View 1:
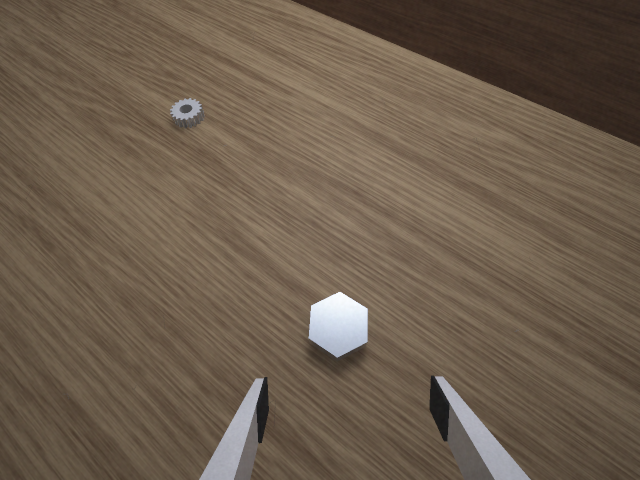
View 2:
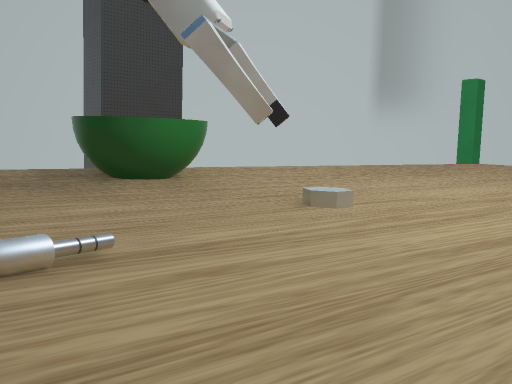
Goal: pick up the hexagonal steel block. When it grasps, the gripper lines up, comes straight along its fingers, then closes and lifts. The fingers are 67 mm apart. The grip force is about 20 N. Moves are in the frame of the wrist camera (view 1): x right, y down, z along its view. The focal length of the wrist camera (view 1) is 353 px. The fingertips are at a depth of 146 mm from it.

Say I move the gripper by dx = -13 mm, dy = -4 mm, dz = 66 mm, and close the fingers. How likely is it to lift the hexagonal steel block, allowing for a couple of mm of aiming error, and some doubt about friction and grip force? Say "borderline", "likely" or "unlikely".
borderline

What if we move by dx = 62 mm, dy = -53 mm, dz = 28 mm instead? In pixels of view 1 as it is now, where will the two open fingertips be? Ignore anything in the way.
[401, 262] and [538, 260]

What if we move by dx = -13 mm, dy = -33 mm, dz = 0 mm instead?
[237, 315] and [398, 313]
